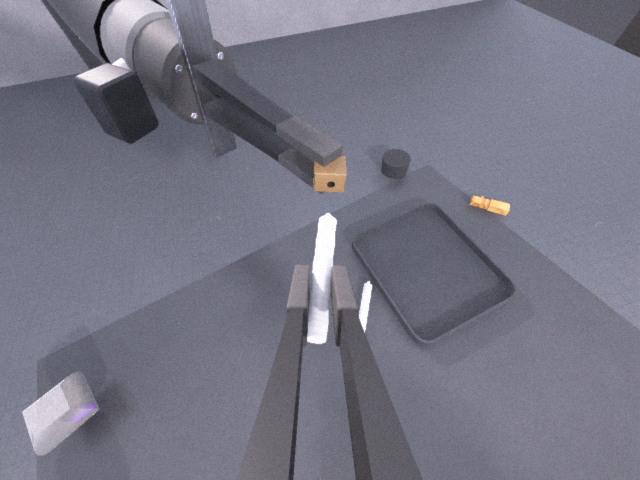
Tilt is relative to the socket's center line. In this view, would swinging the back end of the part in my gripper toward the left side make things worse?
Yes

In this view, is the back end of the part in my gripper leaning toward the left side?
Yes

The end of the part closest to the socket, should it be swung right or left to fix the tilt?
It should be swung left.

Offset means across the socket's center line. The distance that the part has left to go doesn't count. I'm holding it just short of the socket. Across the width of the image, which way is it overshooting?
To the left.

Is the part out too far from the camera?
Yes

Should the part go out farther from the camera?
No

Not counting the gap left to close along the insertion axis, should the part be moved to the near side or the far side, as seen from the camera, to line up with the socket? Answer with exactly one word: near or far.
near
